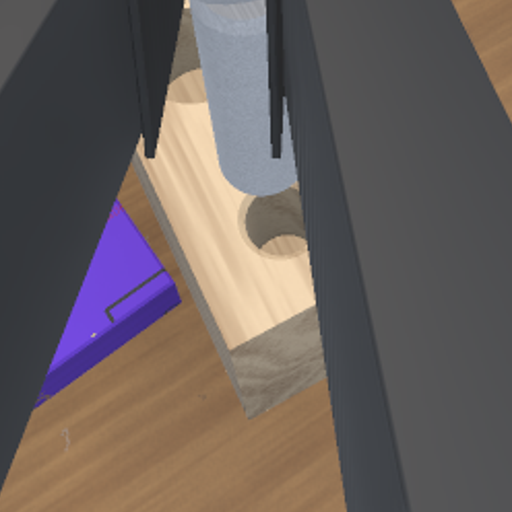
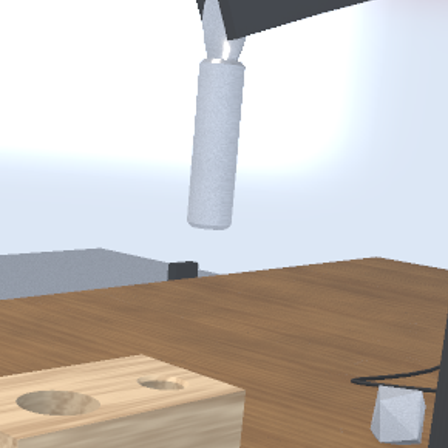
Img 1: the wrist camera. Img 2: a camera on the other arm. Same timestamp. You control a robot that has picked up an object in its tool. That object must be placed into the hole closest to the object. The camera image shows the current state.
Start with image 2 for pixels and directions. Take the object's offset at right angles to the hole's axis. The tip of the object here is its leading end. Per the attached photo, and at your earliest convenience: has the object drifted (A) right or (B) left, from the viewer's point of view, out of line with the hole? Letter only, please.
A
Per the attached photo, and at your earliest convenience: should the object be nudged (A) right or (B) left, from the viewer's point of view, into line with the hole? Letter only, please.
B
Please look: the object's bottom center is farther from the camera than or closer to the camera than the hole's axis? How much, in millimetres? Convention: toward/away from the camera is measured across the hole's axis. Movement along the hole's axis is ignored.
3.0 mm farther
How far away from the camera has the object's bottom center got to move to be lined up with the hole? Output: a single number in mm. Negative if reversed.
-3.0
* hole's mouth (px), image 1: [280, 217]
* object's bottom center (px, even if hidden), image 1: [263, 157]
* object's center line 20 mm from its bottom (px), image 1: [255, 88]
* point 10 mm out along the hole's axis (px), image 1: [278, 194]
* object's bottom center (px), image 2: [208, 227]
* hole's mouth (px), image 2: [163, 382]
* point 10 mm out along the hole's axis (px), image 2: [165, 349]
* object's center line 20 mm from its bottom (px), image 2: [214, 153]
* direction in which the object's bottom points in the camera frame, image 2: [-0.08, 0.95, 0.29]
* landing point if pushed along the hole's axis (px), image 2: [195, 382]
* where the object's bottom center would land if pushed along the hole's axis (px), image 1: [279, 272]
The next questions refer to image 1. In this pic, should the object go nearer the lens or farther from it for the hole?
Farther
